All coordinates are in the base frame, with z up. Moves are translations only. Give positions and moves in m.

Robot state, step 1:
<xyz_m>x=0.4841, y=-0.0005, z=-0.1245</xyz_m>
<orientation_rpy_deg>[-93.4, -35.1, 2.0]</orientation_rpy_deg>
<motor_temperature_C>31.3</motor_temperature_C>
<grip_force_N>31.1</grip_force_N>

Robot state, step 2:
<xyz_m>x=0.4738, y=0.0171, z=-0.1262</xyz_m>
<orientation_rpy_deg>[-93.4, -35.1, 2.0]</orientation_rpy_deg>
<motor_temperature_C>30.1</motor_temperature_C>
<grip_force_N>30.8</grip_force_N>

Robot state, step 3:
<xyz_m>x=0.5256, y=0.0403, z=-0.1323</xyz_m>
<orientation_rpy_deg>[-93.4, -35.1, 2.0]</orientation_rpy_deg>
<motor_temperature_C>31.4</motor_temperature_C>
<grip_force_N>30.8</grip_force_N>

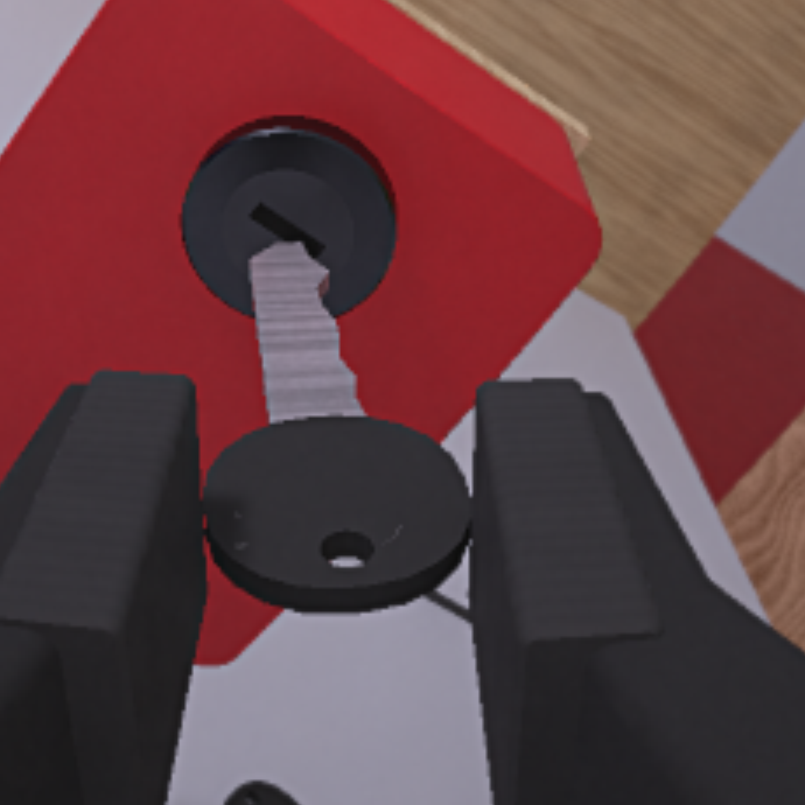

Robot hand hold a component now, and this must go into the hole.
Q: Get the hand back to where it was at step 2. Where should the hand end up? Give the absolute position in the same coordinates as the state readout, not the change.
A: x=0.4738, y=0.0171, z=-0.1262
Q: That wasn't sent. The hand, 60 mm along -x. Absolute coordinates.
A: x=0.4656, y=0.0403, z=-0.1323
